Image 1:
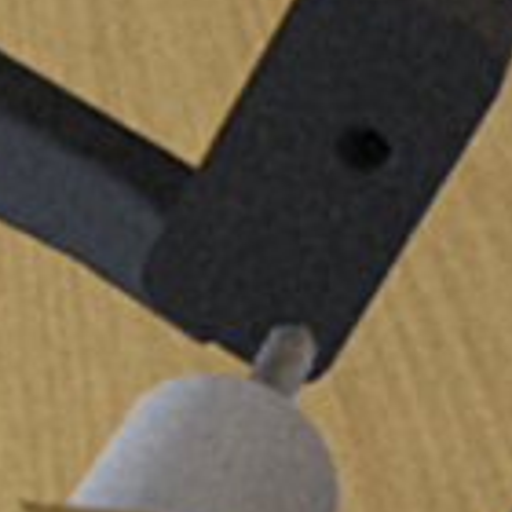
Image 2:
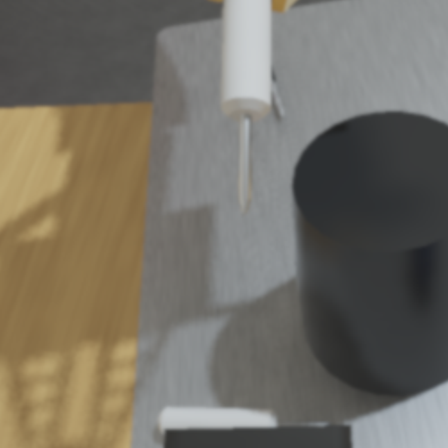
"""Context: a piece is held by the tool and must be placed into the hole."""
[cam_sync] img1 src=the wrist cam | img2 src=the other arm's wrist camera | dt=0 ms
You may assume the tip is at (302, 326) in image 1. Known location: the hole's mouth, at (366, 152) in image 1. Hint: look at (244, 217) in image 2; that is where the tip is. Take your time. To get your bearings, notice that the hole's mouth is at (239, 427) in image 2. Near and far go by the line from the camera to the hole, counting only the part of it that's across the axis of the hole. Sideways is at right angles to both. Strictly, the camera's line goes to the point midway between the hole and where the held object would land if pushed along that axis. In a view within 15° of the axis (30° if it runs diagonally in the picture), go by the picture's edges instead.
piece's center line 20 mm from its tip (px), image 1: (247, 432)
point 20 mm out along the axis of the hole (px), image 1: (332, 212)
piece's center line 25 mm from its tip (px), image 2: (245, 115)
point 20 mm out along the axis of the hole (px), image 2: (240, 327)
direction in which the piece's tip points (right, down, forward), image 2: [0.02, 0.95, -0.30]
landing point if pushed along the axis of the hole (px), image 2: (241, 427)
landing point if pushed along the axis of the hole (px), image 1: (385, 167)
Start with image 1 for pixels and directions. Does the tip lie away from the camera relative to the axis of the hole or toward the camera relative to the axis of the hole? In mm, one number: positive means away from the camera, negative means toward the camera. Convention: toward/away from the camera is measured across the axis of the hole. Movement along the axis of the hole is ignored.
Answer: 0.4
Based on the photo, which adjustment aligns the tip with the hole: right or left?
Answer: left
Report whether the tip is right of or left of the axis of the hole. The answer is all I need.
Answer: right
